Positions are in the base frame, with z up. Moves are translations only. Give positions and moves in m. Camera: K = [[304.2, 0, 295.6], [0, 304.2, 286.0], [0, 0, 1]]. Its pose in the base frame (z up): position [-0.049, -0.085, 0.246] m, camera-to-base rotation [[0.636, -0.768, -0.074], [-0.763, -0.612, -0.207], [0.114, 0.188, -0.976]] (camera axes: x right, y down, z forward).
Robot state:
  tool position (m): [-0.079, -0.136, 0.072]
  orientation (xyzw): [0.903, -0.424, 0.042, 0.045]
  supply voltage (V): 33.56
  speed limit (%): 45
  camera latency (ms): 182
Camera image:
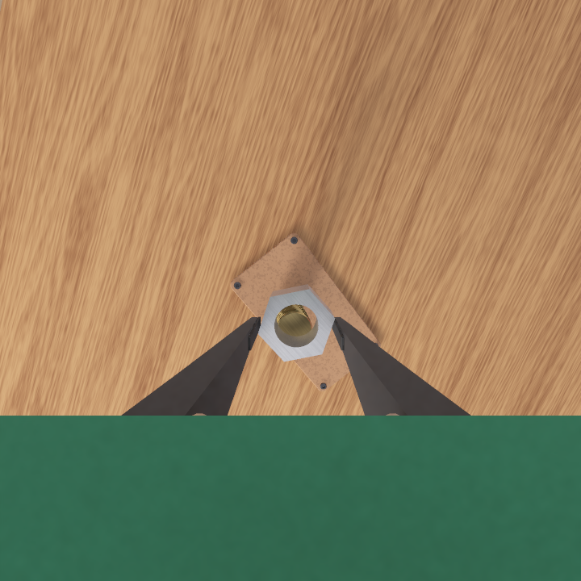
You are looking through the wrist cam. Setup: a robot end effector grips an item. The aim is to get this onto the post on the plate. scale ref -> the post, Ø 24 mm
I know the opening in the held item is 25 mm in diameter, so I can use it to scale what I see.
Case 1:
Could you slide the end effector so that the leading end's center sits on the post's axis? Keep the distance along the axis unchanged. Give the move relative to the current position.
[-0.008, -0.005, 0.000]
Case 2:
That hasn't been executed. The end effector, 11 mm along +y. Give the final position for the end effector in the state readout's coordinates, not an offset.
[-0.079, -0.125, 0.072]
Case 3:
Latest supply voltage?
33.56 V
